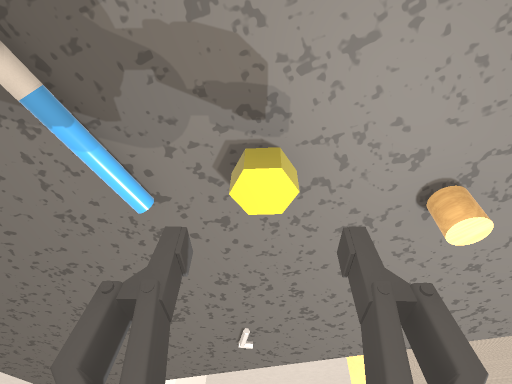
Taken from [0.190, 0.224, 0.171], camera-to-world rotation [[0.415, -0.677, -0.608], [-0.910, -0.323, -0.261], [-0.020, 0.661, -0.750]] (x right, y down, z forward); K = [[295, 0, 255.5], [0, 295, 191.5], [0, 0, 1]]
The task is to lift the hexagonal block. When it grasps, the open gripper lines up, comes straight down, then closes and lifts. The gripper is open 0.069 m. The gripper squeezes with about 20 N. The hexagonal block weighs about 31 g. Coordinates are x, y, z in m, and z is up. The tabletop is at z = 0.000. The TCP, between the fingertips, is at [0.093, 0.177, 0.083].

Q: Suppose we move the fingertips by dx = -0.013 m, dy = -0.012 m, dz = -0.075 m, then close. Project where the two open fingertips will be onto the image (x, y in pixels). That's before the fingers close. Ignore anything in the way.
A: [221, 170] and [321, 169]

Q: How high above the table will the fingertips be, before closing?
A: 0.008 m

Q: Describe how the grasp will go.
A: It's held firmly, and lifts cleanly.
